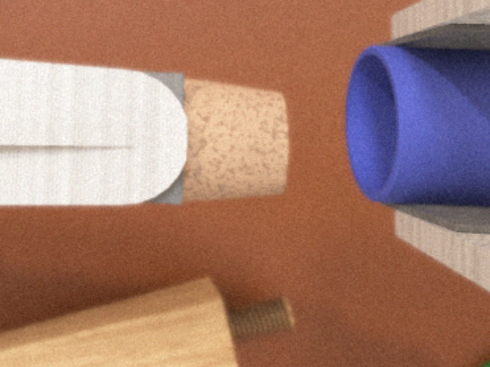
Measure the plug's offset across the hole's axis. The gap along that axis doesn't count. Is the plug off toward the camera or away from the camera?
away from the camera
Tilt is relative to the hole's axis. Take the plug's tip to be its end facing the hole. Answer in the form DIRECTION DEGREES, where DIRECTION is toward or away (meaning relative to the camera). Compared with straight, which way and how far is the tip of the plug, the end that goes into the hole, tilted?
toward 6
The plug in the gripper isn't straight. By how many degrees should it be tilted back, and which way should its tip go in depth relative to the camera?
6°, tip away from the camera
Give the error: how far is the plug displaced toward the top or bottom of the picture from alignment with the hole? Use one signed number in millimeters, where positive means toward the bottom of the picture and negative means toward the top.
+4.1 mm
